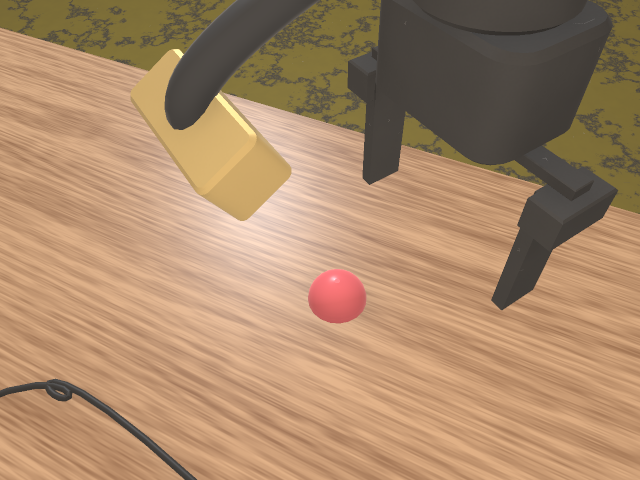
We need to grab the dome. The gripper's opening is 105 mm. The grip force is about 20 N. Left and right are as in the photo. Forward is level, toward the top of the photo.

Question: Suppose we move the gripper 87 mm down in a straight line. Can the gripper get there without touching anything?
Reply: No
